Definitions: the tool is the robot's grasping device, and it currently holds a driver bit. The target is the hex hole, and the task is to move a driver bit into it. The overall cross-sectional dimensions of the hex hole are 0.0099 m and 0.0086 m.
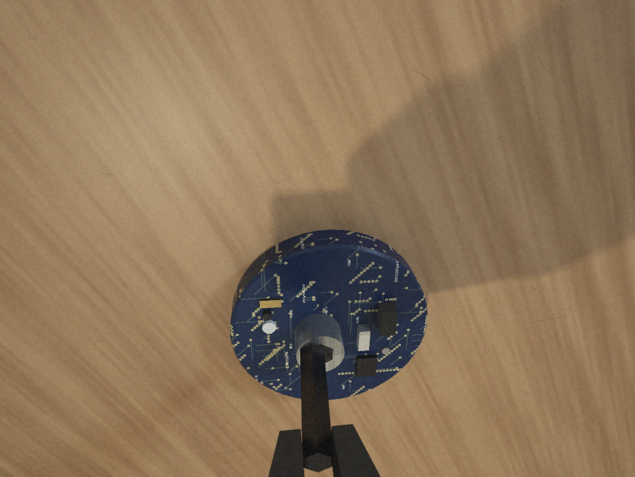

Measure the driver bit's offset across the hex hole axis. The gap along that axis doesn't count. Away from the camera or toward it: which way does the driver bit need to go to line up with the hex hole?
away
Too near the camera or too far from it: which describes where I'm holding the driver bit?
Too near the camera.
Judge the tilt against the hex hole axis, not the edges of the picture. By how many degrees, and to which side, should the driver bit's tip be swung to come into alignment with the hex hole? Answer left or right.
2.7 degrees, left
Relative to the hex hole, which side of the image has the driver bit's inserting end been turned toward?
Right
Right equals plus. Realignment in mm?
2.8 mm
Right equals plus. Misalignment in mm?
-2.8 mm
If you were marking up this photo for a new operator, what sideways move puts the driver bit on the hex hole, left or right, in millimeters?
Right, 2.8 mm
